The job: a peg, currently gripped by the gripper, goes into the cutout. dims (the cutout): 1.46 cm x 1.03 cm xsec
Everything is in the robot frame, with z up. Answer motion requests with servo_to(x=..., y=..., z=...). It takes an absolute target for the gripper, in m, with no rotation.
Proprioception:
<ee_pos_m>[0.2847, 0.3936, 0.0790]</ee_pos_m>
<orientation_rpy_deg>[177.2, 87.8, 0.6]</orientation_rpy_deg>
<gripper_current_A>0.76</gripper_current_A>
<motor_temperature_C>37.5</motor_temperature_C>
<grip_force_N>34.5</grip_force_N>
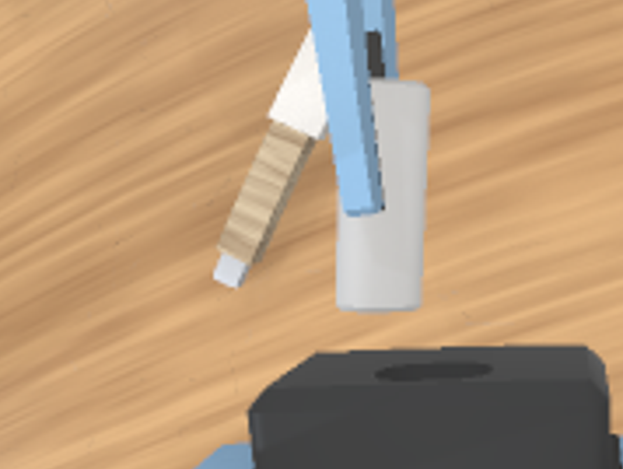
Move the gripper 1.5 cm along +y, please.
servo_to(x=0.2847, y=0.4086, z=0.0790)
